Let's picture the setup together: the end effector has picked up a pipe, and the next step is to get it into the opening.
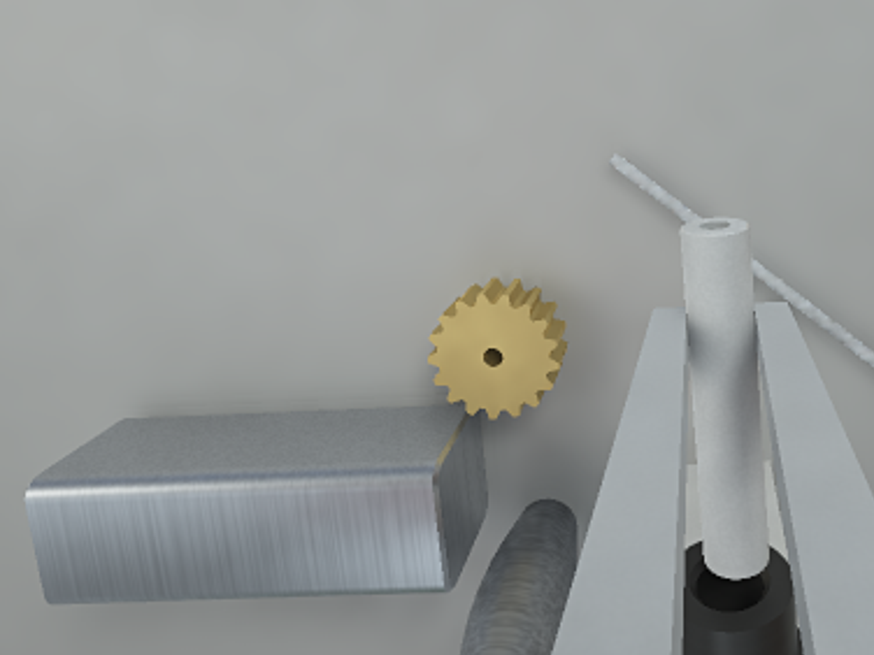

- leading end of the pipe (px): (736, 555)
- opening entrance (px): (729, 579)
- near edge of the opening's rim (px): (731, 606)
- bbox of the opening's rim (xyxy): [695, 555, 763, 606]
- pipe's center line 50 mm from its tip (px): (721, 325)
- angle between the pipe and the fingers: 95 degrees
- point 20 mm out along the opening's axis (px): (723, 492)
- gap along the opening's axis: 5.7 mm
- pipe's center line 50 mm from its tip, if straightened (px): (721, 326)
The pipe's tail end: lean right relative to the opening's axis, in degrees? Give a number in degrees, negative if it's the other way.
0
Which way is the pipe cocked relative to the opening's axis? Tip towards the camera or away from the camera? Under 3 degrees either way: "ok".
ok
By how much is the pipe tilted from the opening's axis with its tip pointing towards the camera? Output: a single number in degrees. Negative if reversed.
1
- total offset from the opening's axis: 1.8 mm
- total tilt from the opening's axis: 1 degree
